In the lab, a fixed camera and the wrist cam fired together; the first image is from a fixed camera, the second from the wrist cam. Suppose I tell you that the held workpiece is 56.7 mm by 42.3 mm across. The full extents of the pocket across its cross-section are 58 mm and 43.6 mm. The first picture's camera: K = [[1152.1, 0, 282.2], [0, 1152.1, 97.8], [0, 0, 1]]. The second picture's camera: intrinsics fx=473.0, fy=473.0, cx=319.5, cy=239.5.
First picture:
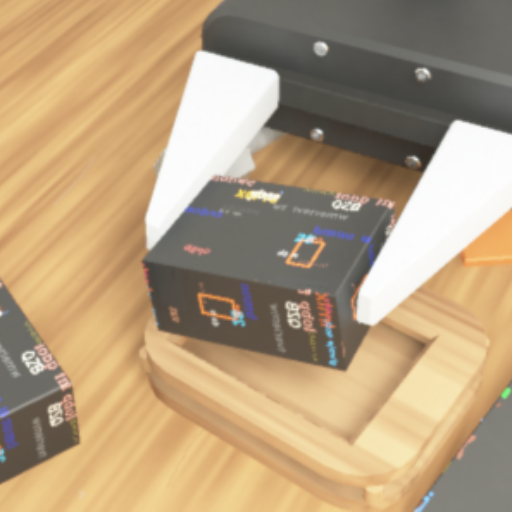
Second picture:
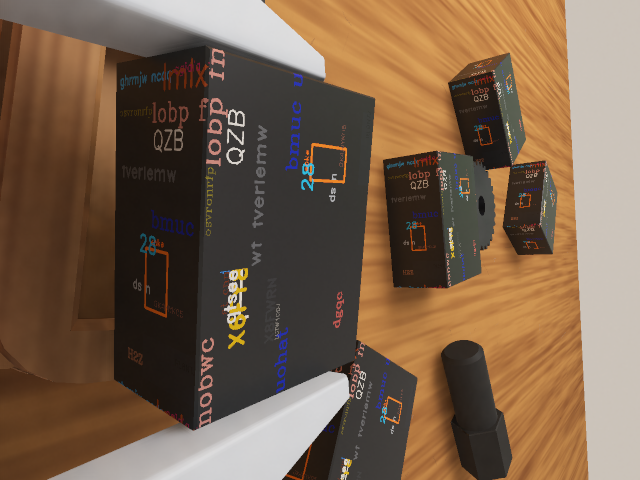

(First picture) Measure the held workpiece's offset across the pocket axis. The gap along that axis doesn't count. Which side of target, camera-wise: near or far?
Far.
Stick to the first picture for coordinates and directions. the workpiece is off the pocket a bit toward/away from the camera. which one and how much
away, 5.2 mm
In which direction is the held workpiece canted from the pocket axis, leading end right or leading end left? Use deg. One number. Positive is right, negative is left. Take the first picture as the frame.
8
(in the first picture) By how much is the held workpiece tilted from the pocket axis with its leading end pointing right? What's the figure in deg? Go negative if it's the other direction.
8
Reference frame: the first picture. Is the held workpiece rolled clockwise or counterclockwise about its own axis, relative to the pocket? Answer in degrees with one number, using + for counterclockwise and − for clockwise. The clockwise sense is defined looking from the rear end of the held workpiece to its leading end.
11
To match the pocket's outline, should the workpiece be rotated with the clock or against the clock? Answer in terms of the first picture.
with
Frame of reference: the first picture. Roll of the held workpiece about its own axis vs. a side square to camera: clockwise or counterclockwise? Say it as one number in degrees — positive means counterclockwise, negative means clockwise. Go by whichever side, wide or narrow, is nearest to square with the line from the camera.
-31
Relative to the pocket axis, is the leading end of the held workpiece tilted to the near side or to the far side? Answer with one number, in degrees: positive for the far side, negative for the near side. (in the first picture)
-6
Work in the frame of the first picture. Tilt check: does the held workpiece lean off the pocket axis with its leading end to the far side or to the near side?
Near side
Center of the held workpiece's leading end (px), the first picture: (281, 302)
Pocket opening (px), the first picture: (304, 336)
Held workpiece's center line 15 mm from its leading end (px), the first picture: (274, 260)
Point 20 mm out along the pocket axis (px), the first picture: (305, 286)
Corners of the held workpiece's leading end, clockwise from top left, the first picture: (226, 242), (400, 273), (346, 373), (158, 331)
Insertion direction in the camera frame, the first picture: [-0.01, 0.81, 0.59]
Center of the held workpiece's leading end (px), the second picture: (210, 224)
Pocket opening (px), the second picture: (192, 189)
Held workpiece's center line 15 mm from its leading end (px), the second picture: (258, 232)
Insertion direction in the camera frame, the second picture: [-0.79, 0.04, 0.61]
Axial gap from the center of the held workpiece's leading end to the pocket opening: 8.0 mm
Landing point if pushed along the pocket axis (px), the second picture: (187, 226)
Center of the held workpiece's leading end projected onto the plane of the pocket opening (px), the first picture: (280, 321)
